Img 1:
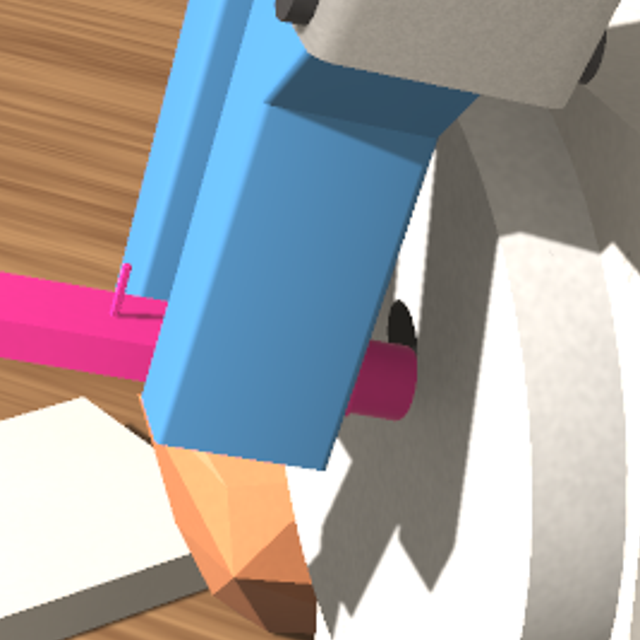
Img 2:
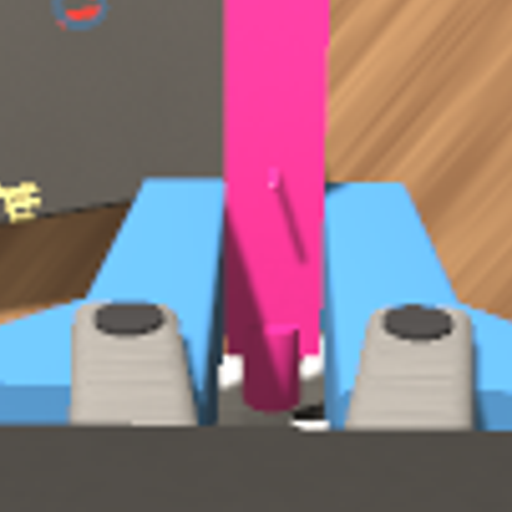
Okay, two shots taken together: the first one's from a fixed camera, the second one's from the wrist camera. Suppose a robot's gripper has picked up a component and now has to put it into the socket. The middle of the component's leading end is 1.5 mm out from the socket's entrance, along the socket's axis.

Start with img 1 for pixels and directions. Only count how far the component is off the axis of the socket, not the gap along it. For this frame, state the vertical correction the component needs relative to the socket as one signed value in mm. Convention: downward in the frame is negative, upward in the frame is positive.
+3.0 mm
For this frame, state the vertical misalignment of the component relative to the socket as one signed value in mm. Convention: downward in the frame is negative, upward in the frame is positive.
-3.0 mm
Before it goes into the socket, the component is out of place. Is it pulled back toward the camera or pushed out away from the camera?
Pulled back
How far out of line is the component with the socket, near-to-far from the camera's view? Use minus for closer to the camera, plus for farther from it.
-3.6 mm
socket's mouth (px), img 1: x=402, y=342
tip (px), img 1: x=404, y=384
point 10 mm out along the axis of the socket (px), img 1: x=273, y=356
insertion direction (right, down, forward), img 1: [0.95, -0.08, 0.30]
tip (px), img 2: x=271, y=399
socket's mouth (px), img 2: x=324, y=412
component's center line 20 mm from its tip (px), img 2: x=275, y=189
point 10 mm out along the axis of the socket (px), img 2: x=311, y=303
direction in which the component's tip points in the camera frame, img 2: [-0.02, 0.92, 0.38]
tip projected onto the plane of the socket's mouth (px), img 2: x=273, y=415
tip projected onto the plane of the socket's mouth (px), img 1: x=423, y=381
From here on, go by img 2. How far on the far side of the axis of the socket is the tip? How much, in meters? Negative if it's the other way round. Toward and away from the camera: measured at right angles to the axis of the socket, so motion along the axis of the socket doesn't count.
0.0011
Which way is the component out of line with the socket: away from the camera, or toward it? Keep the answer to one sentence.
It is out of line away from the camera.
